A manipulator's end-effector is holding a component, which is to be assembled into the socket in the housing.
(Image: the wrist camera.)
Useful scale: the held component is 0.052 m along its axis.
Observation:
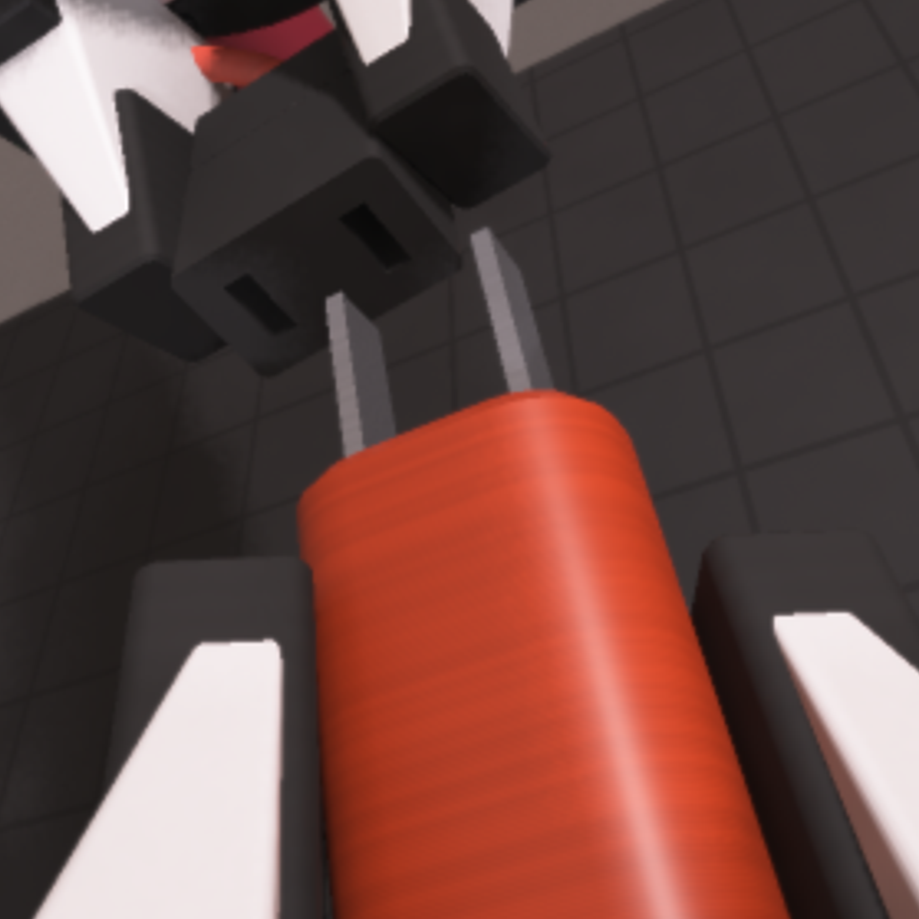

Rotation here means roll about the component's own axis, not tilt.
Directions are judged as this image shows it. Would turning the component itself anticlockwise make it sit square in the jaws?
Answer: No
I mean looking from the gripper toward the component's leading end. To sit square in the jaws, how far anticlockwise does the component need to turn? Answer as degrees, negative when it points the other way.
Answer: -28
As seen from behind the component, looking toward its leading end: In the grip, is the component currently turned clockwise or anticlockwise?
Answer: Anticlockwise
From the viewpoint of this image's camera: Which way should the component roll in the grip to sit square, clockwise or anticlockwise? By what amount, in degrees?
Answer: Clockwise, 28°
